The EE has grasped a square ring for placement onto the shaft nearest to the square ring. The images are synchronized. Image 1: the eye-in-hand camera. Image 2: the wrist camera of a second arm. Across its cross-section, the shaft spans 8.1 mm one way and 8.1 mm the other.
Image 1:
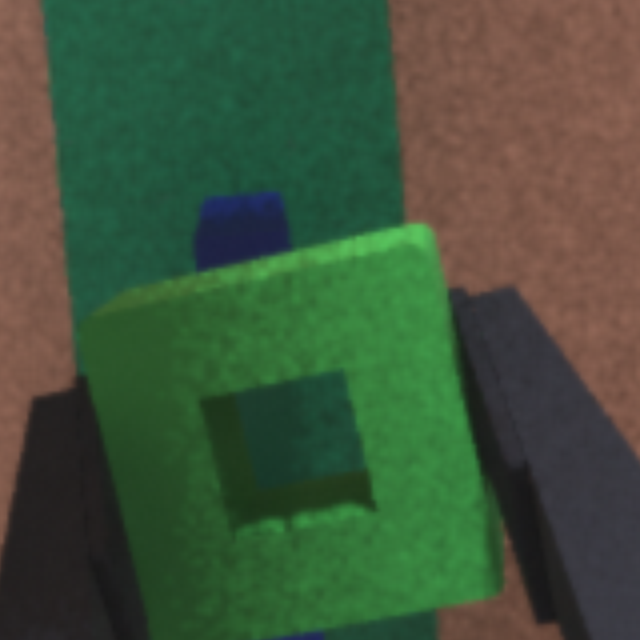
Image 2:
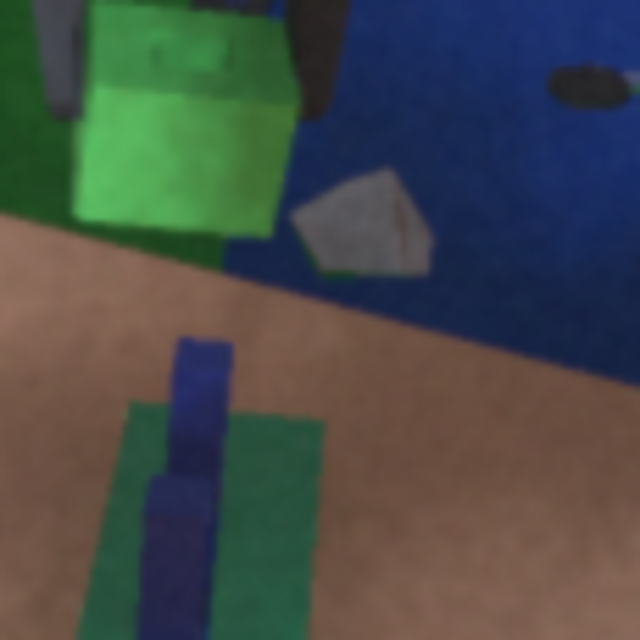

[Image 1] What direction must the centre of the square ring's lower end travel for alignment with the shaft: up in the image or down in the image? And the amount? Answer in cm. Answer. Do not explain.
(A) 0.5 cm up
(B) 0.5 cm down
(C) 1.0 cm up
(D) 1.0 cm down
A
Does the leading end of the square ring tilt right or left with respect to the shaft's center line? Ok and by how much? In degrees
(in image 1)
6° right
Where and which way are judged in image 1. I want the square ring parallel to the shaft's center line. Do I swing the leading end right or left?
Left
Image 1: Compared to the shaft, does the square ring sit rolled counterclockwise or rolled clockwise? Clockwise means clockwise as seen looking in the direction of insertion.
Counterclockwise
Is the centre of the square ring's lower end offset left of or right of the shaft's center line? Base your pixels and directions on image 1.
Right
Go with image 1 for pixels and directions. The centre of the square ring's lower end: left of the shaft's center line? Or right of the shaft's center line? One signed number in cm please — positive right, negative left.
0.4
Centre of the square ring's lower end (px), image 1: (307, 413)
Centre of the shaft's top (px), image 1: (245, 281)
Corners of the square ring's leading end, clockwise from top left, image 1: (113, 292), (430, 219), (506, 537), (188, 598)
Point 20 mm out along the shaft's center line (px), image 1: (245, 308)
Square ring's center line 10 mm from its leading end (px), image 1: (295, 439)
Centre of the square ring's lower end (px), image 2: (169, 181)
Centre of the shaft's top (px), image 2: (178, 495)
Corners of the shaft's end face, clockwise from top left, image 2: (150, 472), (213, 479), (207, 518), (142, 511)
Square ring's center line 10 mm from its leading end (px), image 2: (183, 100)
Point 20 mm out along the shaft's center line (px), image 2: (187, 361)
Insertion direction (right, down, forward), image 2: [0.00, 0.76, 0.65]
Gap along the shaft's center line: 4.1 cm
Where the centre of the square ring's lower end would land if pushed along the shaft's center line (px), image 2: (153, 468)
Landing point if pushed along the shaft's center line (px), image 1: (294, 337)
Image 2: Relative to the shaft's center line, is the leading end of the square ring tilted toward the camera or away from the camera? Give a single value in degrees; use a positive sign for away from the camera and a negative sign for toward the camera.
1
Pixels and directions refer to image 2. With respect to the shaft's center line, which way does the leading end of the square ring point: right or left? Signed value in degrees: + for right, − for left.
-6
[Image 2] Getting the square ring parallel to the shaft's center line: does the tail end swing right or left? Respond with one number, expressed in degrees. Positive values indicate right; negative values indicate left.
-6
